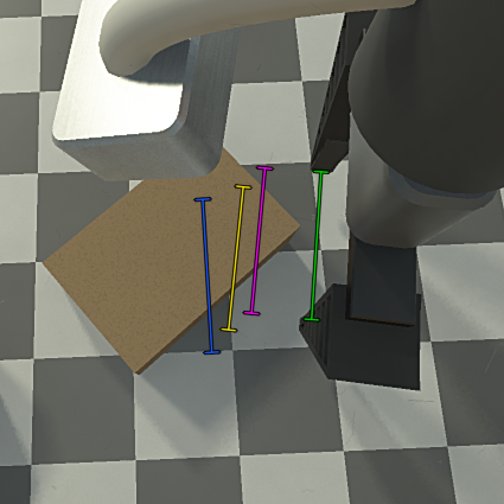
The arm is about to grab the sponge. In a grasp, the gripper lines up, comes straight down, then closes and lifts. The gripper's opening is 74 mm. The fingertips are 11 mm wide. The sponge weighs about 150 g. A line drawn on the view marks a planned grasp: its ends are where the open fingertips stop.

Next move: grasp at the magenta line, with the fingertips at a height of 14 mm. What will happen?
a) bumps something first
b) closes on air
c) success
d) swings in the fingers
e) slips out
e
